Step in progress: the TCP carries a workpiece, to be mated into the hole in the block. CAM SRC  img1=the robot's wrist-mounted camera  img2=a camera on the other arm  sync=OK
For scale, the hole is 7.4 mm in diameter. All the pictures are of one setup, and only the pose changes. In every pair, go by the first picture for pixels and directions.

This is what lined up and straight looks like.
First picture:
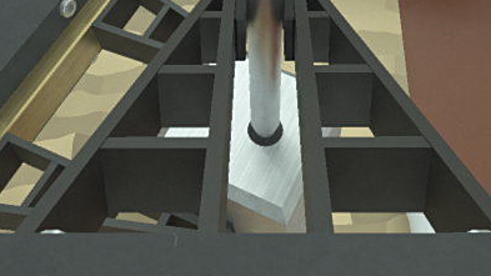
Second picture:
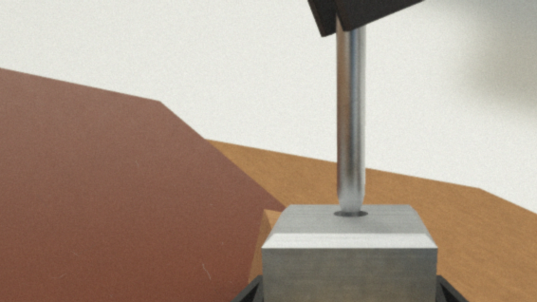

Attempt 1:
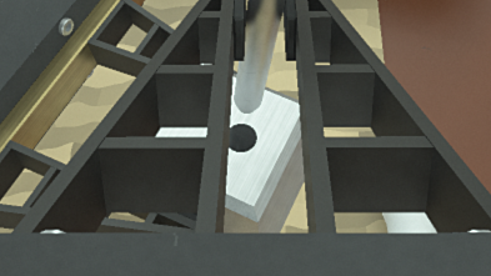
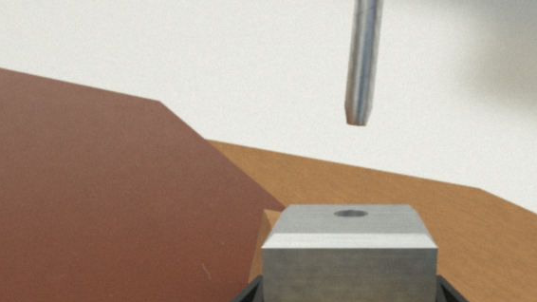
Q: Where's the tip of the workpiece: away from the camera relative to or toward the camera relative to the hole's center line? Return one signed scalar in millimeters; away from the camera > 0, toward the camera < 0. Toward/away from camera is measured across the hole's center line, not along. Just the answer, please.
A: -2.2
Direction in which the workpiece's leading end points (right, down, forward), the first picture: [-0.08, 0.54, 0.84]
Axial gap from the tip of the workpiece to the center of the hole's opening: 18.0 mm

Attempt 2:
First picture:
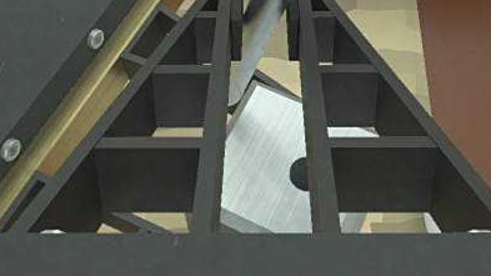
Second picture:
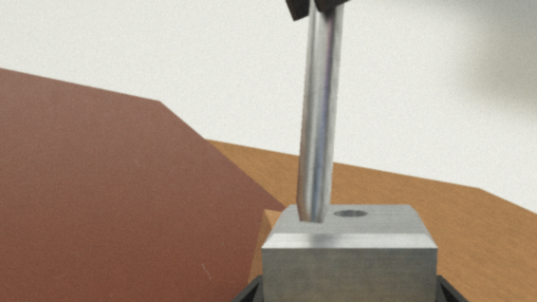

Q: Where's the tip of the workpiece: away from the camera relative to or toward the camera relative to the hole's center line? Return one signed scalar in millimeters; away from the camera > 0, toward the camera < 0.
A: +15.6
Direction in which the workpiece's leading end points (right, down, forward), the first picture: [-0.19, 0.50, 0.85]
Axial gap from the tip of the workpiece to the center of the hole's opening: 2.9 mm

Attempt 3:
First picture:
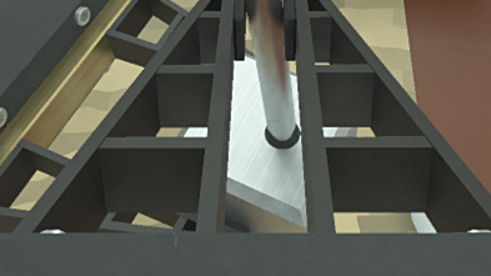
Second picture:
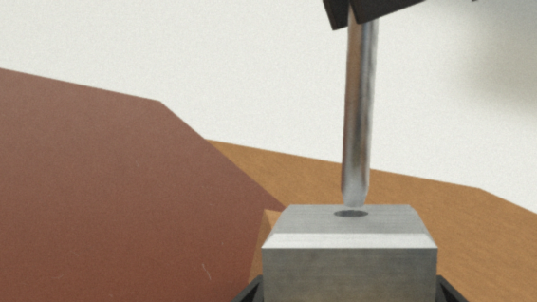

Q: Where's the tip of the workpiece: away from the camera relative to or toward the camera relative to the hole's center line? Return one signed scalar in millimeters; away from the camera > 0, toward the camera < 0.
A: -0.7
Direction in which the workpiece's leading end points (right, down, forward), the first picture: [0.10, 0.67, 0.73]
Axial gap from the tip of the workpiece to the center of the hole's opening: 1.8 mm

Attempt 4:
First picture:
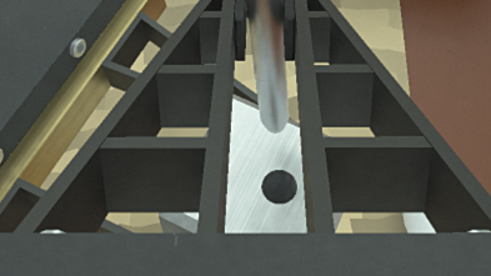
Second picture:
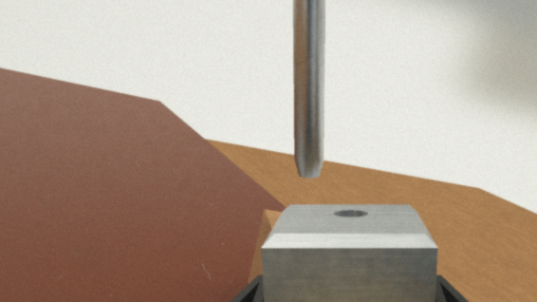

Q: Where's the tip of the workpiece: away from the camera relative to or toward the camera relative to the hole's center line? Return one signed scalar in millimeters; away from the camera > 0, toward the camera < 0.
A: +9.6
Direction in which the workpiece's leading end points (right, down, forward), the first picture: [0.06, 0.64, 0.77]
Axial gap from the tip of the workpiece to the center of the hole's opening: 8.6 mm
